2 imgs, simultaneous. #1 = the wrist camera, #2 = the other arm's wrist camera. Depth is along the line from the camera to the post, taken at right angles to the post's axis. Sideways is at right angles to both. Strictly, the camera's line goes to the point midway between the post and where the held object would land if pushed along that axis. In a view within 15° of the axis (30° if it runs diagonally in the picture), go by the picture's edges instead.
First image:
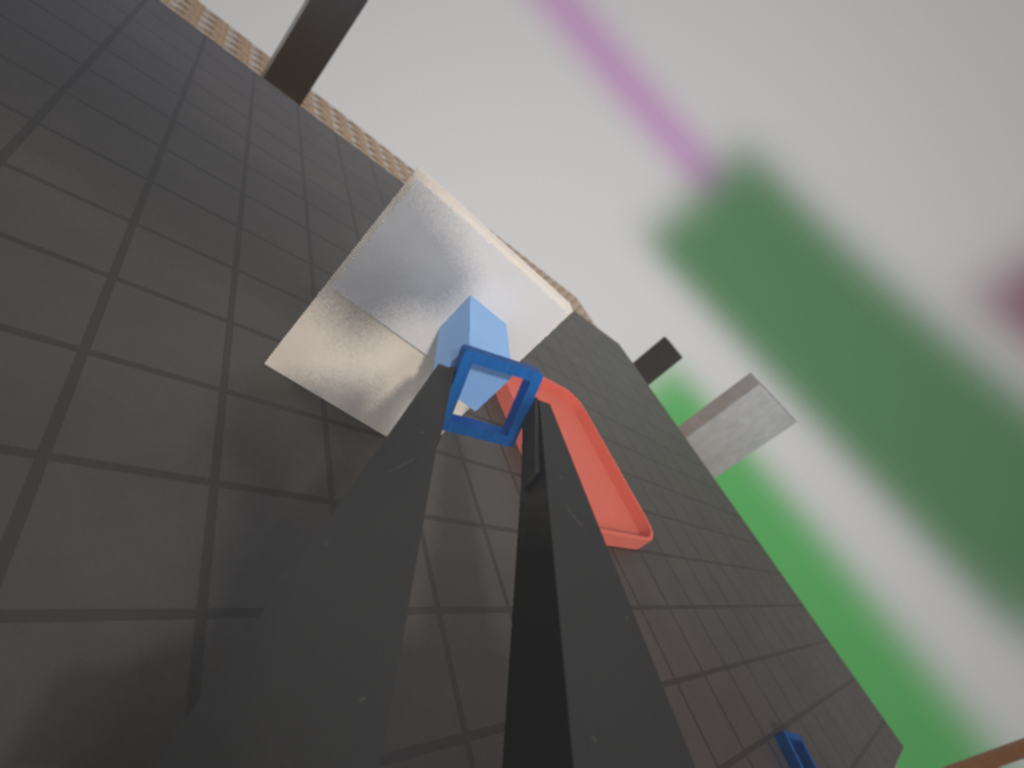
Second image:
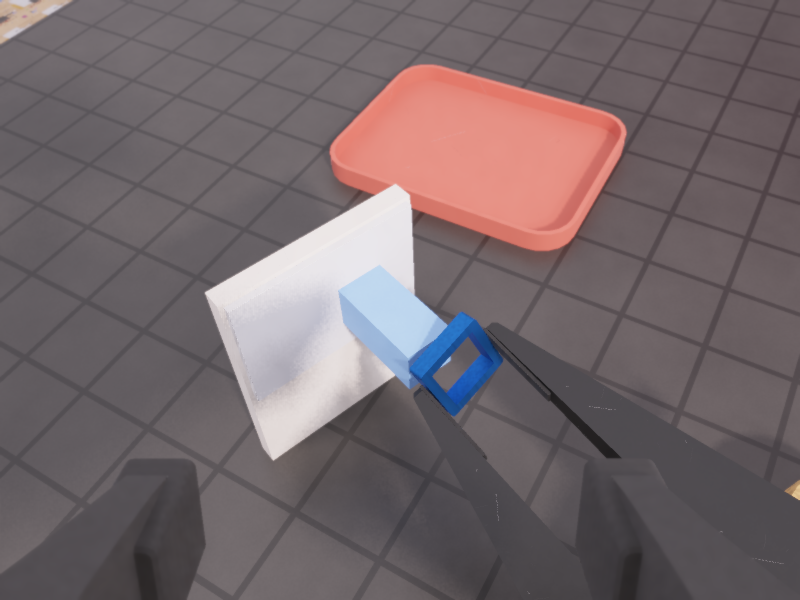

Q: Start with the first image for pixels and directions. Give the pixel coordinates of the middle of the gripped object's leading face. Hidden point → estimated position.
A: [486, 392]
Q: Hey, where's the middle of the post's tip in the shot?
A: [472, 379]
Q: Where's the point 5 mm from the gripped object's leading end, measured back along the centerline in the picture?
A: [489, 399]
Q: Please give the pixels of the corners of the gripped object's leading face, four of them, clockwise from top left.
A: [462, 342], [538, 367], [508, 438], [433, 418]
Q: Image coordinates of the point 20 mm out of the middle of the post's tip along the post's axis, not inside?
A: [472, 417]
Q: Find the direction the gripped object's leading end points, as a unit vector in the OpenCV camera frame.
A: [-0.26, -0.33, 0.91]
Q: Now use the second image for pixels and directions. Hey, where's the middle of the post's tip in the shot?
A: [430, 359]
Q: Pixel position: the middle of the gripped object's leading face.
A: [451, 360]
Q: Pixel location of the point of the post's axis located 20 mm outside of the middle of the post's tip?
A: [470, 398]
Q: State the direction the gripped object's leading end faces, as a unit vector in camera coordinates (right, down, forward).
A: [-0.59, -0.39, 0.71]
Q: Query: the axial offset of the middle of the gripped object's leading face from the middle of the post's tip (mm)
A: 5.7 mm
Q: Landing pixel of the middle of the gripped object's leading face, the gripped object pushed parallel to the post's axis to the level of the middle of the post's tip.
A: [439, 349]
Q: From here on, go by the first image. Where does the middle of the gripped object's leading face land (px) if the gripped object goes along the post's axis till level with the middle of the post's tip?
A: [486, 383]
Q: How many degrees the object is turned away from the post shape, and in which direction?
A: 19° counterclockwise
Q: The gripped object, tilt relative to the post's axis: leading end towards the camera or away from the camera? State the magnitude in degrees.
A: away, 12 deg
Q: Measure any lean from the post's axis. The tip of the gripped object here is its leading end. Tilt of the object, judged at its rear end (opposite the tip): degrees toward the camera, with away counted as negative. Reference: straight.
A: 12°
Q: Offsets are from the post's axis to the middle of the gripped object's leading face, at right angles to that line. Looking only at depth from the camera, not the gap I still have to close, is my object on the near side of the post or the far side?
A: It's on the far side.
